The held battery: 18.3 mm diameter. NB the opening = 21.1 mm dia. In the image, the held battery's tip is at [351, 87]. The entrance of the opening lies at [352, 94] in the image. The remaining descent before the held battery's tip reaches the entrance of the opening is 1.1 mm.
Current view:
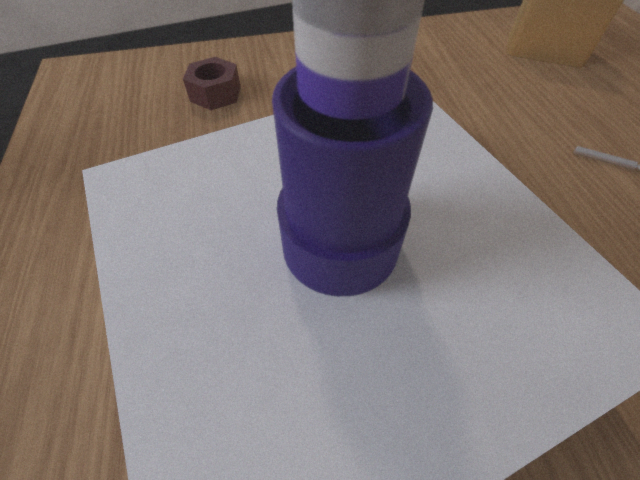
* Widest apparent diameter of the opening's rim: 122 px
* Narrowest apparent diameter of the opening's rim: 72 px
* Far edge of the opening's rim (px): [354, 61]
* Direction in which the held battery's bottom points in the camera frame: [0.01, 0.57, 0.82]
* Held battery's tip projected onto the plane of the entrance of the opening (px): [350, 93]
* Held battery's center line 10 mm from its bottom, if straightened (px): [356, 25]
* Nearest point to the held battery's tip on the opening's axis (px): [352, 88]
